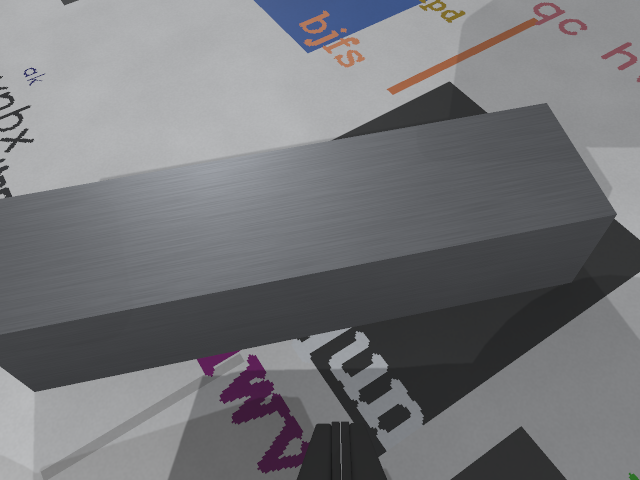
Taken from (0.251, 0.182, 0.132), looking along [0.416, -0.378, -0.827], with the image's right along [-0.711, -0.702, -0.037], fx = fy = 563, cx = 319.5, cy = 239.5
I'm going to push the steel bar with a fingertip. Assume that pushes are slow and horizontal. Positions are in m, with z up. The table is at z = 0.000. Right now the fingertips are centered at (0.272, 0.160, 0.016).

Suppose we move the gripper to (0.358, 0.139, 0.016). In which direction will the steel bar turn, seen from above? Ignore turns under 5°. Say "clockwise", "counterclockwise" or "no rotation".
clockwise
